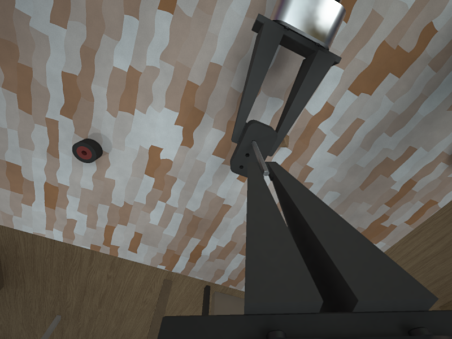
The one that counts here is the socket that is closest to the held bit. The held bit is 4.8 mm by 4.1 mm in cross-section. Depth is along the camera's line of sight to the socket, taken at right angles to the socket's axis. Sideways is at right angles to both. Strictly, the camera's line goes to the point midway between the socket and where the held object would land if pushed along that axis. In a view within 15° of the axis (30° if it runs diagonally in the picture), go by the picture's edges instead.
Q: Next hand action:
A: It's lined up and straight, so push it straight in.
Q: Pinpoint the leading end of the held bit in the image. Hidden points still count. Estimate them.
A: [253, 142]
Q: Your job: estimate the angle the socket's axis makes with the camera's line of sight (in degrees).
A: 21°
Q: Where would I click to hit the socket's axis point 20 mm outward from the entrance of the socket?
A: [256, 149]
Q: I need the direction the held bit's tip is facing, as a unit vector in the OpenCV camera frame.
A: [0.00, -0.47, 0.88]
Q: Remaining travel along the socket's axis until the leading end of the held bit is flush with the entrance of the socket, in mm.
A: Hard to tell at this size: probably 0 to 15 mm. A closer look would help.
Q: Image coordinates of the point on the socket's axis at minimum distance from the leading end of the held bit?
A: [253, 142]
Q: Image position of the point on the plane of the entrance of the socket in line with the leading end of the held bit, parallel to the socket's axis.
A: [253, 142]
